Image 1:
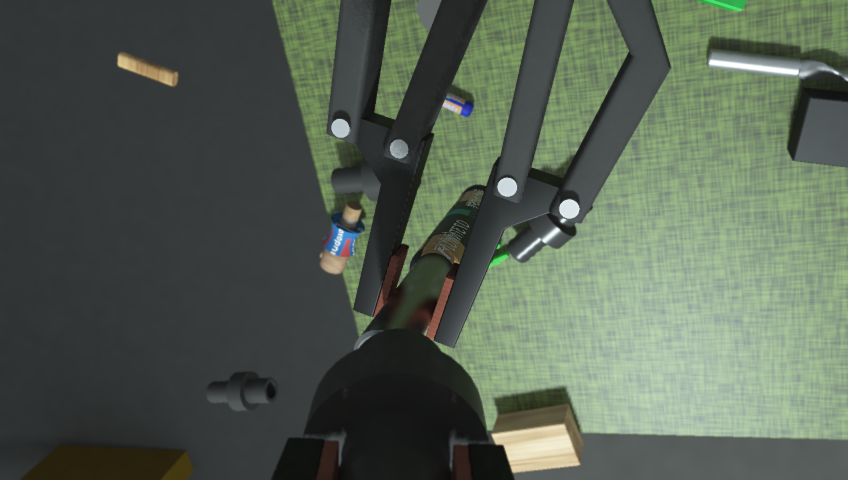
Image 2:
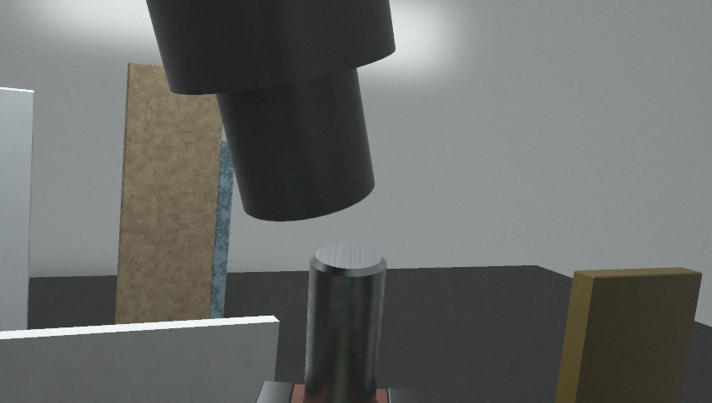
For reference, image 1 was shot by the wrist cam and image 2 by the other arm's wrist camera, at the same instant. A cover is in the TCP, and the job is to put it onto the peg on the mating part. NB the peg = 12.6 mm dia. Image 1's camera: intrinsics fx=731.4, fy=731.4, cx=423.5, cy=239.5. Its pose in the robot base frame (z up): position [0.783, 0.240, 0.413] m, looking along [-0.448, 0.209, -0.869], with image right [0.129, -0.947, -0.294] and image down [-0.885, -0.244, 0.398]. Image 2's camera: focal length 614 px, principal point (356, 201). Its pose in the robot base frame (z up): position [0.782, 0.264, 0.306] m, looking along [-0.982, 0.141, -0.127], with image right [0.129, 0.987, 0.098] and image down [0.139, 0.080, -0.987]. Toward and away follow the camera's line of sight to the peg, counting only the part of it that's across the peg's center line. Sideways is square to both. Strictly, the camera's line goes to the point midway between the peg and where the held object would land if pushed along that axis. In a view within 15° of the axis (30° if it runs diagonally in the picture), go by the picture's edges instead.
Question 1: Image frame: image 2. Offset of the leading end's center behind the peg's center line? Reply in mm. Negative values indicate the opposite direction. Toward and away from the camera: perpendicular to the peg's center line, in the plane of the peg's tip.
-4.3

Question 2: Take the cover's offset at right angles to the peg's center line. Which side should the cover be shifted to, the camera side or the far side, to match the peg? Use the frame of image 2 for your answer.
The far side, 4.3 mm.

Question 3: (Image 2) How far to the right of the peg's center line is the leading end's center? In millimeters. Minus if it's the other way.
-6.5

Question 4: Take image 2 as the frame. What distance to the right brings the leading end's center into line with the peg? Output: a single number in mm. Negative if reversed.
6.5

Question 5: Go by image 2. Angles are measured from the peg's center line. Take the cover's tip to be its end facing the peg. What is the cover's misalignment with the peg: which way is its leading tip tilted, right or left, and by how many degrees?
Right, 13 degrees

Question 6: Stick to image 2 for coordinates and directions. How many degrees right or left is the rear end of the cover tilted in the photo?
13° left.

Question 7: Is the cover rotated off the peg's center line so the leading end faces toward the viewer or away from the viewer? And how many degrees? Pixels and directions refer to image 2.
Away, 4°

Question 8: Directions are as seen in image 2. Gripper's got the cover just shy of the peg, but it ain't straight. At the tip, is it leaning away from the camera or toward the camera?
Away
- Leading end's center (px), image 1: (399, 372)
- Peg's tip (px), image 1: (379, 357)
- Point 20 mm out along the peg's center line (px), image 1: (351, 399)
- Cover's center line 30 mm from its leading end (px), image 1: (395, 453)
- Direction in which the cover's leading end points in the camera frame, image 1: [-0.01, -0.27, 0.96]
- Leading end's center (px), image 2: (309, 195)
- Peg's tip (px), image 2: (348, 255)
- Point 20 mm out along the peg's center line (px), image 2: (355, 133)
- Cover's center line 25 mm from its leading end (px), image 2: (275, 24)
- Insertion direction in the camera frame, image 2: [-0.06, 0.96, 0.29]
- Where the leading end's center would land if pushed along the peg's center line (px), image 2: (306, 264)
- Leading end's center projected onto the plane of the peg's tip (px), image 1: (411, 350)

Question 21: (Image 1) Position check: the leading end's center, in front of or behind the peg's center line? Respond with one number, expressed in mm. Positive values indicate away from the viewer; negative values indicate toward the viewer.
-5.7

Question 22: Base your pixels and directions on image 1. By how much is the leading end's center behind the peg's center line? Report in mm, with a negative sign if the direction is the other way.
-5.7
